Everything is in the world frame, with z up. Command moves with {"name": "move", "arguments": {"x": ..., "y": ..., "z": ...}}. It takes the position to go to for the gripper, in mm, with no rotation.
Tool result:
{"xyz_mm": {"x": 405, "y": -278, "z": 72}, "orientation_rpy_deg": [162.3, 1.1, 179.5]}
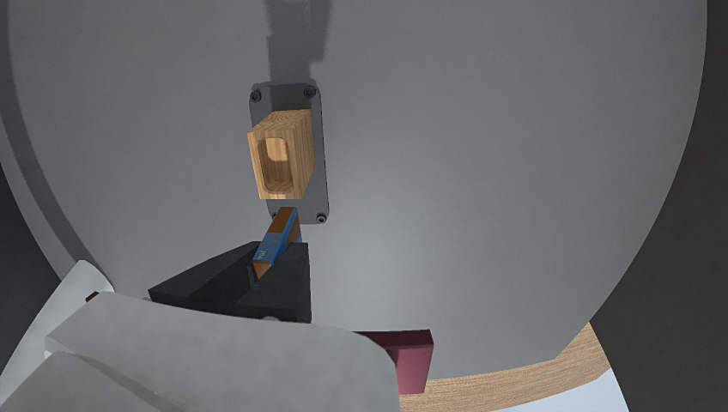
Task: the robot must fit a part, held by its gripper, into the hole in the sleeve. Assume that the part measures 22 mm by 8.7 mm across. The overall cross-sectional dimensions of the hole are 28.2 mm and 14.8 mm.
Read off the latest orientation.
[162.3, 1.1, 179.5]
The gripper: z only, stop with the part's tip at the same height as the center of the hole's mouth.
{"name": "move", "arguments": {"x": 405, "y": -278, "z": 61}}
